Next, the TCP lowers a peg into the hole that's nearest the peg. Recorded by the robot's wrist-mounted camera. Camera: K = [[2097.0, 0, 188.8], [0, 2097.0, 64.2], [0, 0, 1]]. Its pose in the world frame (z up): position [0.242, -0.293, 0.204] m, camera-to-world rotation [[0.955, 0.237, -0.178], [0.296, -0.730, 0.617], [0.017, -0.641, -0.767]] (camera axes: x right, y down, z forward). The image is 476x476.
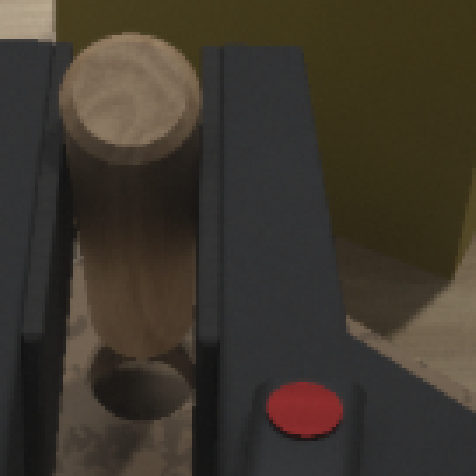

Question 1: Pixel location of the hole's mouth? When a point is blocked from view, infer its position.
[142, 373]

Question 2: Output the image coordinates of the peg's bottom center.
[142, 309]

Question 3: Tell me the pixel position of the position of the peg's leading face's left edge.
[100, 309]

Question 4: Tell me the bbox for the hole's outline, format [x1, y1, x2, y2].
[89, 328, 195, 419]

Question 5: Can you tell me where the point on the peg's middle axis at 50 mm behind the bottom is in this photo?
[131, 117]

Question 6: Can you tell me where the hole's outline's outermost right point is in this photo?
[195, 372]

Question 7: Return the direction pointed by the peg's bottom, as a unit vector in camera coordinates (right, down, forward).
[0.00, 0.39, 0.92]

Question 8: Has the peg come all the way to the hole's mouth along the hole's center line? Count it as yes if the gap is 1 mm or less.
No

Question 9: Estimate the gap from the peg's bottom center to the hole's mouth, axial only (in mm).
12 mm

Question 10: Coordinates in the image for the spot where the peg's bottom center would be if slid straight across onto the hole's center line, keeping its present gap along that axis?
[142, 307]

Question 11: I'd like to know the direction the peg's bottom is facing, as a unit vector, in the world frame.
[-0.08, 0.29, -0.96]

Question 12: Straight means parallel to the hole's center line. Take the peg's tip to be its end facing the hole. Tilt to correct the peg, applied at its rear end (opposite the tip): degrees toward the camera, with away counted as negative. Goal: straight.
-17°

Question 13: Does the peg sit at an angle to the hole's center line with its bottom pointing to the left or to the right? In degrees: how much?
Right, 1°

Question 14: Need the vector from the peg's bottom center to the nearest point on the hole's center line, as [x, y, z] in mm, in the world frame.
[0.0, 0.2, 0.0]

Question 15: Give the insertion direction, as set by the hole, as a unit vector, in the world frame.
[0.00, 0.00, -1.00]

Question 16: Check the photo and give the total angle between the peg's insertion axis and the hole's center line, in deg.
17°
